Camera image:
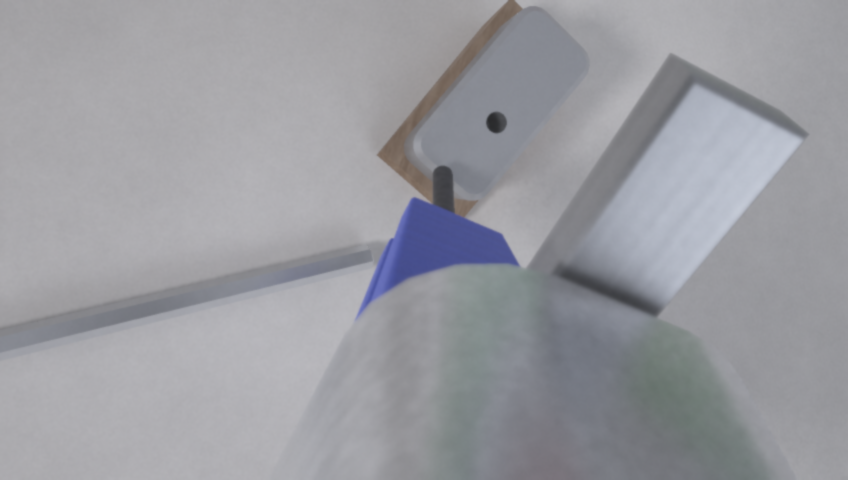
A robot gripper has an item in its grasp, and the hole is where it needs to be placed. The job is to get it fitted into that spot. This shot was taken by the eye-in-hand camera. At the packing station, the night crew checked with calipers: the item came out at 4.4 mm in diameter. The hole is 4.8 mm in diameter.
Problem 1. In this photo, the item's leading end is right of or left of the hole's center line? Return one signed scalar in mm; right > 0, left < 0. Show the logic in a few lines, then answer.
Leading end at (442, 173), hole at (496, 122)
Gap along the axis ≈ 3.6 mm
Pushed straight in, it lands at (439, 173)
Its miss has a component of 57.1 px left
Scale that way ≈ 4.38 px/mm
Offset = 57.1 / 4.38 = 13.0 mm
Final answer: -13.0
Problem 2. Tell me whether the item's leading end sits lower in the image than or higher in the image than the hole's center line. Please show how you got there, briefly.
Leading end at (442, 173), hole at (496, 122)
Gap along the axis ≈ 3.6 mm
Pushed straight in, it lands at (439, 173)
Its miss has a component of 51.9 px down in the image
Scale that way ≈ 4.54 px/mm
Offset = 51.9 / 4.54 = 11.4 mm
Final answer: Lower
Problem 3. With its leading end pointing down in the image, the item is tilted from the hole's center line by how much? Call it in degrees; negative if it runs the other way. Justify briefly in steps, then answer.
Leading end at (442, 173)
10 mm back along its center line: (443, 195)
If it were straight, that would be at (452, 173)
The difference has a component of 22.3 px down in the image
At about 4.96 px/mm, that's 22.3 / 4.96 = 4.5 mm
Its rear end leans asin(4.5 / 10) = 27° that way, so its leading end points up in the image
Final answer: -27
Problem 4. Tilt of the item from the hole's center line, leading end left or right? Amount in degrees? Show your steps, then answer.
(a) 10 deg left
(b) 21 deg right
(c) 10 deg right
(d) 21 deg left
Leading end at (442, 173)
10 mm back along its center line: (443, 195)
If it were straight, that would be at (452, 173)
The difference has a component of 8.2 px left
At about 4.84 px/mm, that's 8.2 / 4.84 = 1.7 mm
Its rear end leans asin(1.7 / 10) = 10° that way, so its leading end points right
Final answer: c
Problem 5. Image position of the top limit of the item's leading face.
(442, 166)
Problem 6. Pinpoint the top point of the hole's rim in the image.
(496, 111)
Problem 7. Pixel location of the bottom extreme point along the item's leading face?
(442, 181)
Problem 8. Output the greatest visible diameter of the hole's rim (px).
22
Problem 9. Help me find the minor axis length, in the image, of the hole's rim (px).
21
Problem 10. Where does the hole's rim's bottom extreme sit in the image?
(496, 133)
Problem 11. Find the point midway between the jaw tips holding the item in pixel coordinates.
(441, 245)
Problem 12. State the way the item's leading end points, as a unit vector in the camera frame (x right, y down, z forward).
[0.00, -0.53, 0.85]
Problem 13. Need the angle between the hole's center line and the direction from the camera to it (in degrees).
17
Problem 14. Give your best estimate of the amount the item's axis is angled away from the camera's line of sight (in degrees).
26
